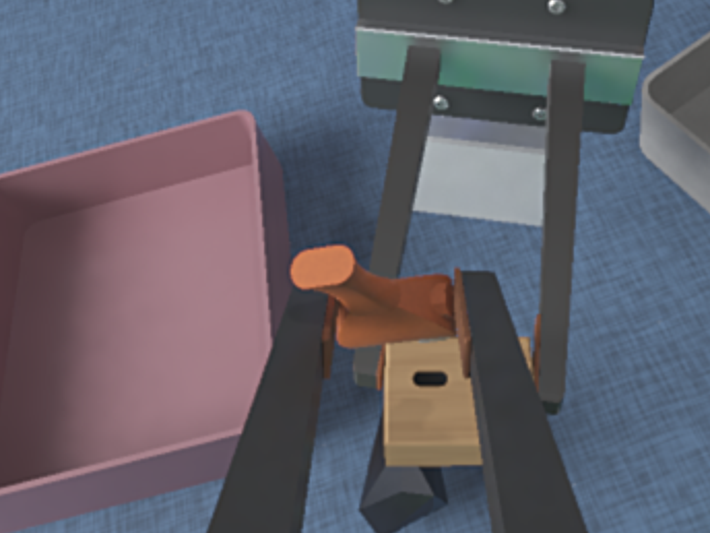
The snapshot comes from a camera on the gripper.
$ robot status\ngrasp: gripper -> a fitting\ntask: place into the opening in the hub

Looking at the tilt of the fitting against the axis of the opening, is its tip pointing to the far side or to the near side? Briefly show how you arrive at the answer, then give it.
Tip at (433, 334)
30 mm back along its center line: (373, 297)
If it were straight, that would be at (440, 260)
The difference has a component of 36.9 px to the near side
At about 5.96 px/mm, that's 36.9 / 5.96 = 6.2 mm
Its back end leans asin(6.2 / 30) = 12° that way, so its tip points to the far side
=> Far side
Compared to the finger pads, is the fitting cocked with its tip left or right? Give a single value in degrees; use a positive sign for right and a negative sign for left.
21
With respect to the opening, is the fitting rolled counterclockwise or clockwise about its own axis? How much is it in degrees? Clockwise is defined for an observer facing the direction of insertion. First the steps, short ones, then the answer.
Across its tip, its midline runs from (433, 327) to (434, 342)
Matched to the opening, that would run from (433, 327) to (434, 342)
So it's rolled about 0°
=> 0 deg
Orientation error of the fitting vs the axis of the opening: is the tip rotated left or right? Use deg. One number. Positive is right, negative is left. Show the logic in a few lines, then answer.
Tip at (433, 334)
30 mm back along its center line: (373, 297)
If it were straight, that would be at (440, 260)
The difference has a component of 63.4 px left
At about 6.38 px/mm, that's 63.4 / 6.38 = 9.9 mm
Its back end leans asin(9.9 / 30) = 19° that way, so its tip points right
=> 19
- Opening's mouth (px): (430, 378)
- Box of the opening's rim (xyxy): [412, 370, 448, 386]
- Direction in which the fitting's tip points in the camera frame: [0.35, 0.45, 0.82]
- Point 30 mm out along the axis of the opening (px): (435, 321)
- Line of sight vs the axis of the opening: 19 deg
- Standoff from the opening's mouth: 24.0 mm
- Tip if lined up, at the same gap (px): (434, 334)
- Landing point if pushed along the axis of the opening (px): (430, 379)
